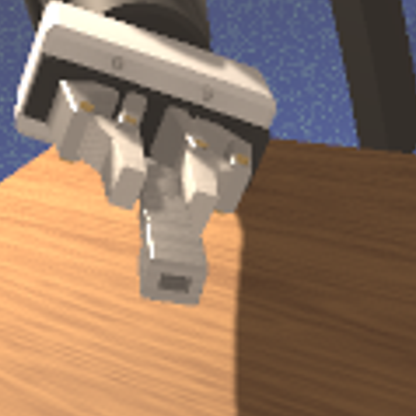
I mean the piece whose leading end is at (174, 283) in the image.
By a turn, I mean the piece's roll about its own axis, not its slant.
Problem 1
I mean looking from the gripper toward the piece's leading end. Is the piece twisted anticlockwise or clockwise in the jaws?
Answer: clockwise
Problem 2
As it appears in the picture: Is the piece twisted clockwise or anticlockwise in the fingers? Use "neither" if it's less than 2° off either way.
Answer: anticlockwise
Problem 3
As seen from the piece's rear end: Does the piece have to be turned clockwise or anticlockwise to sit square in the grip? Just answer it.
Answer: anticlockwise
